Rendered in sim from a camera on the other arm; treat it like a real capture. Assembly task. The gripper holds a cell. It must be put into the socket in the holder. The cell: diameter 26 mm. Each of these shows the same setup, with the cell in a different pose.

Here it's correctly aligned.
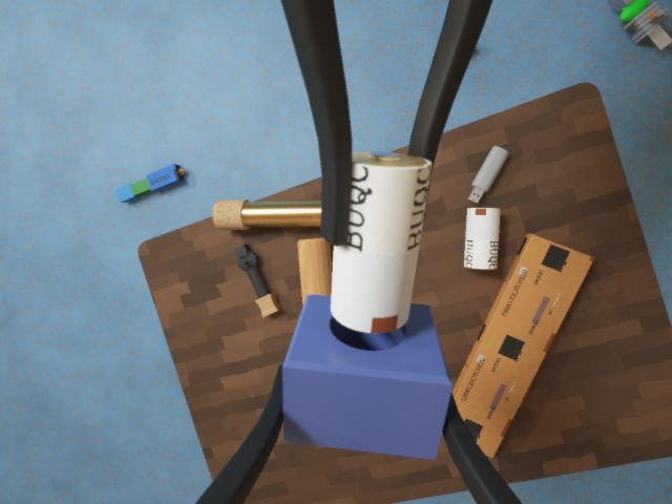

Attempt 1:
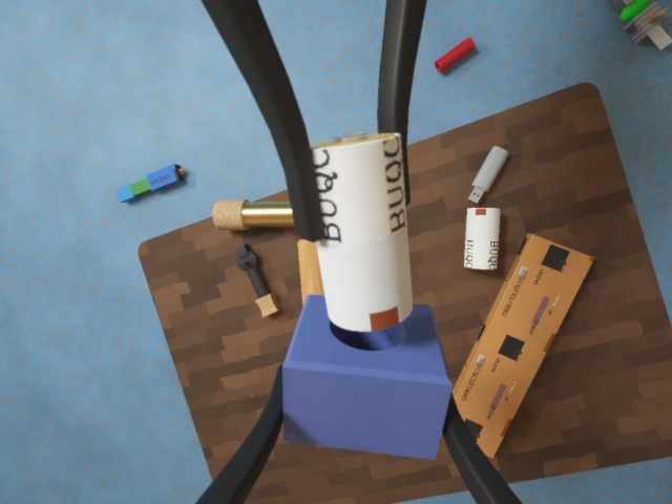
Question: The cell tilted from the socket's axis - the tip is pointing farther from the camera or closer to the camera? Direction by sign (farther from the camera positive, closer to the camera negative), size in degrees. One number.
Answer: -1
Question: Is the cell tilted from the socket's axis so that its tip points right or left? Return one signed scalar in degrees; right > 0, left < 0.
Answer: 11
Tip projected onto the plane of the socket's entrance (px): [366, 340]
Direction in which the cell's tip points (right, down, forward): [0.14, 0.92, 0.35]

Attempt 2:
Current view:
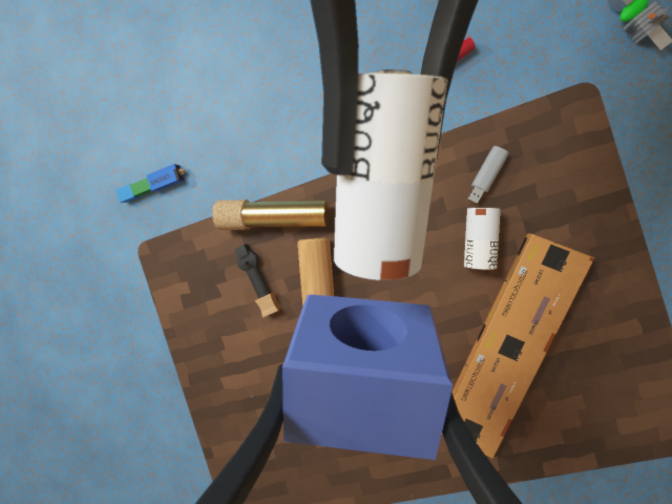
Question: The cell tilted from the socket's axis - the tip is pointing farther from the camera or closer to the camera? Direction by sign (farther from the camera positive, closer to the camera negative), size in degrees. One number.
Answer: -1
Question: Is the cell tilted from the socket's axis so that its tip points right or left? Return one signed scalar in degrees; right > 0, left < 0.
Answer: 1
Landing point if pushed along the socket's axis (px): [369, 334]
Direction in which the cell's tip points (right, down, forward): [-0.03, 0.92, 0.39]

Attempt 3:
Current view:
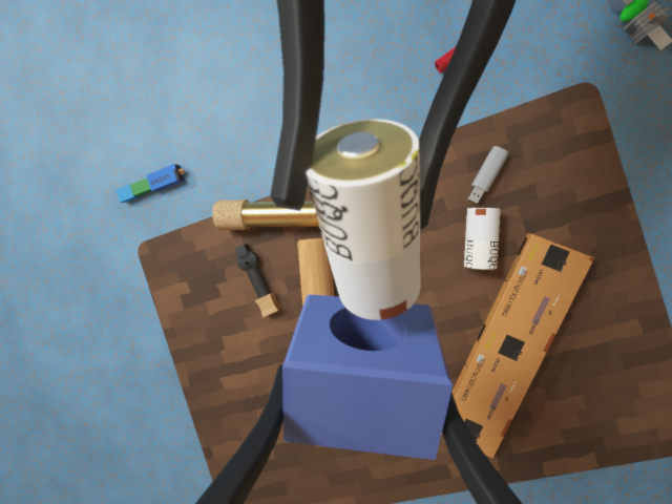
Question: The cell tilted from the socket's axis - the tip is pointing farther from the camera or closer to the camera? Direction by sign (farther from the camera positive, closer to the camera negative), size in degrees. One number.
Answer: 25
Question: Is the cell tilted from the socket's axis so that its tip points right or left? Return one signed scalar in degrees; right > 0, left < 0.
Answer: 9
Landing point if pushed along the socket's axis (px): [374, 328]
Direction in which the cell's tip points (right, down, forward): [0.17, 0.67, 0.72]

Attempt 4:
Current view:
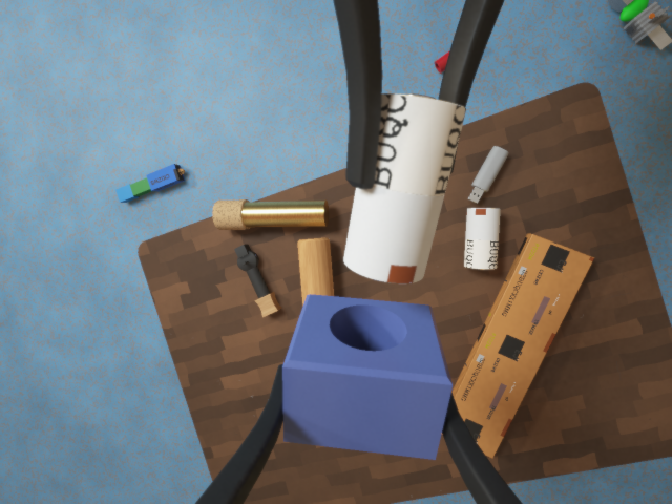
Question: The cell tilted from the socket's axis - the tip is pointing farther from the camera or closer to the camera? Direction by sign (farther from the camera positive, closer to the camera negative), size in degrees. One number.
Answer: -6
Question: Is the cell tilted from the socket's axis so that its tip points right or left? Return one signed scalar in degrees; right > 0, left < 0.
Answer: -5
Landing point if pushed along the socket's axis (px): [376, 323]
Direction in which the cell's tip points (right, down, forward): [-0.15, 0.93, 0.32]

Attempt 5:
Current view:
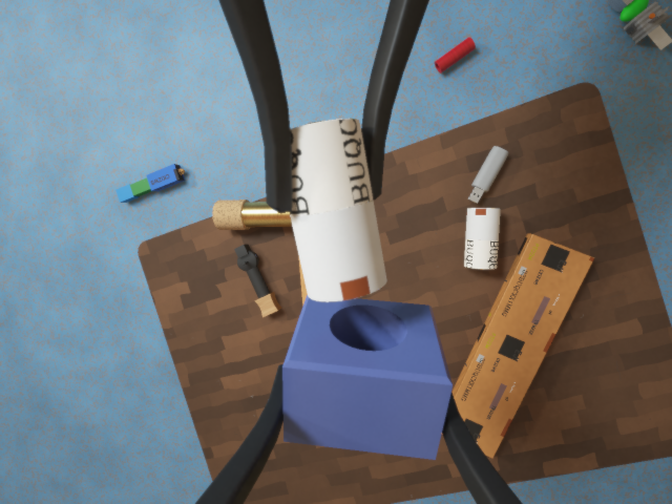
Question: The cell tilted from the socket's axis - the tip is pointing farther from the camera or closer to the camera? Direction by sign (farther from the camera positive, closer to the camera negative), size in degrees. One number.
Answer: -11
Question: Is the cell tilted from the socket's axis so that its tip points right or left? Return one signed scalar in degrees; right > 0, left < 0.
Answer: 15
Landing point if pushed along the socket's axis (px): [344, 325]
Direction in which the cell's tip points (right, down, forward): [0.19, 0.96, 0.20]

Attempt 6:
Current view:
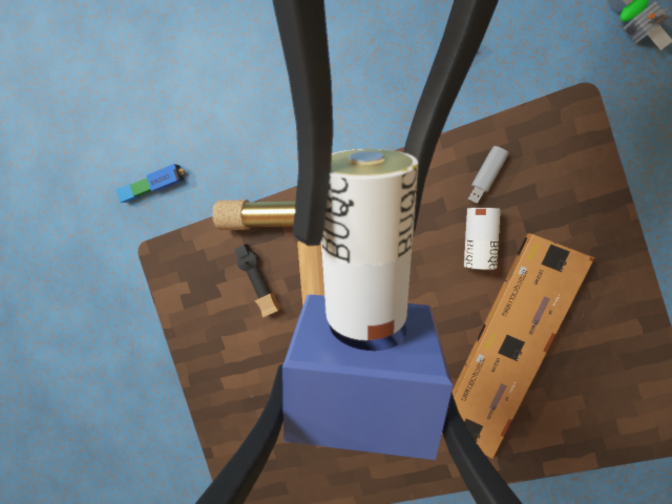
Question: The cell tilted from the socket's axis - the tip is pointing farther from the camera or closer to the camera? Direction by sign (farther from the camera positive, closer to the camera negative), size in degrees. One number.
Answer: 7
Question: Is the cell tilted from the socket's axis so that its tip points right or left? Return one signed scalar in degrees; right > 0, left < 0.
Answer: 4
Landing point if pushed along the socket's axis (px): [364, 330]
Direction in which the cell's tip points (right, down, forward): [0.04, 0.87, 0.50]
